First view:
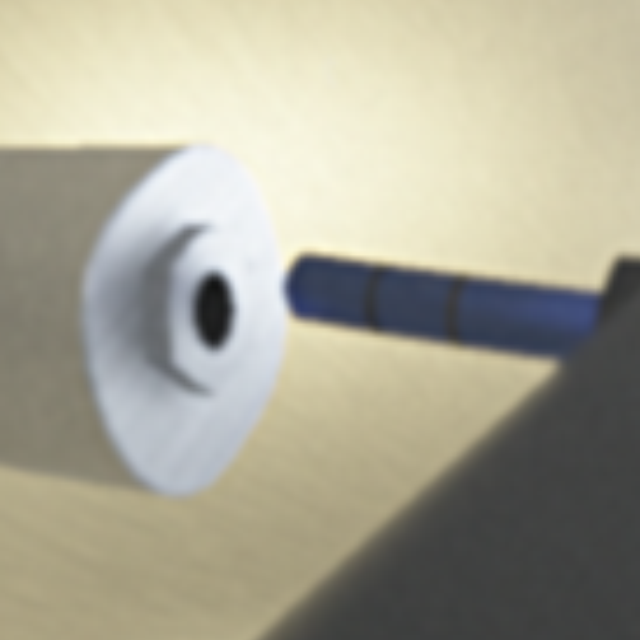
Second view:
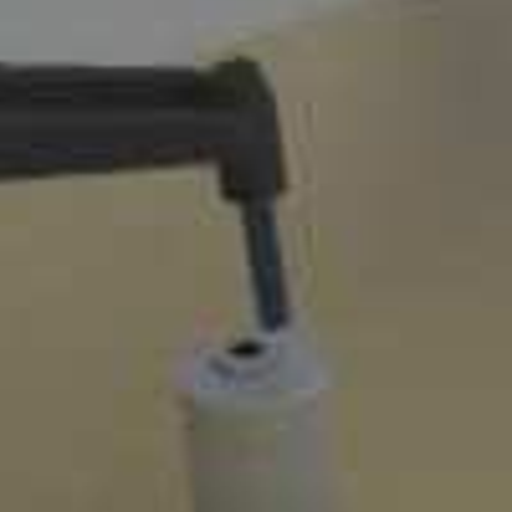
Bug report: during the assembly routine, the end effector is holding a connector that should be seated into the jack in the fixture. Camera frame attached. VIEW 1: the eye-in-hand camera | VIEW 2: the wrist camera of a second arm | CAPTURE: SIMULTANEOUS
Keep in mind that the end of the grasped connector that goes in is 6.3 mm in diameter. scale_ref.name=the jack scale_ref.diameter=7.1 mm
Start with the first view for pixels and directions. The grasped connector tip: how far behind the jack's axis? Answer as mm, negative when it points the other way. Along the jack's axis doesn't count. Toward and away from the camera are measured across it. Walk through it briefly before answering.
The first view: tip at (294, 284), jack at (214, 310)
The second view: tip at (275, 326), jack at (246, 349)
Let g be the gap along the axis, d the offset away from the first view's camera, and s the offset downward in the first view
s ≈ -2.6 mm
In the first view it looks 7.1 mm out along the axis: 0.82 g + 0.57 d + 0.01 s = 7.1
In the second view it looks 3.9 mm out along the axis: 0.87 g - 0.25 d - 0.42 s = 3.9
Solving: g = 4.8 mm, d = 5.6 mm
Final answer: 5.6
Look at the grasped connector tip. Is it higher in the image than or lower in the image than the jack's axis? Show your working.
Tip at (294, 284), jack at (214, 310)
Gap along the axis ≈ 4.9 mm
Pushed straight in, it lands at (248, 282)
Its miss has a component of 30.1 px toward the top of the picture
Scale that way ≈ 11.72 px/mm
Offset = 30.1 / 11.72 = 2.6 mm
Final answer: Higher
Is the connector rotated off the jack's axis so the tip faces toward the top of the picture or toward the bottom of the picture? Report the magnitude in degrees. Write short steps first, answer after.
Tip at (294, 284)
20 mm back along its center line: (500, 315)
If it were straight, that would be at (501, 292)
The difference has a component of 23.0 px toward the bottom of the picture
At about 12.36 px/mm, that's 23.0 / 12.36 = 1.9 mm
Its tail end leans asin(1.9 / 20) = 5° that way, so its tip points toward the top of the picture
Final answer: Up, 5°
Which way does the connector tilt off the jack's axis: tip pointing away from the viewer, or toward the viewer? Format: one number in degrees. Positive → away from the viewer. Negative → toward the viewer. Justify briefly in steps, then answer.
If it were straight, the connector would be seen about 59° from end-on
It's seen about 59° from end-on
Its tail end leans 59 - 59 = 0°
Final answer: 0
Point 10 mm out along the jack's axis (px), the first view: (312, 316)
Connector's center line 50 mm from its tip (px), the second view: (239, 89)
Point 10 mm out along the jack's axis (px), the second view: (242, 304)
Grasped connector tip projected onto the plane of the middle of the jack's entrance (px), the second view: (277, 348)
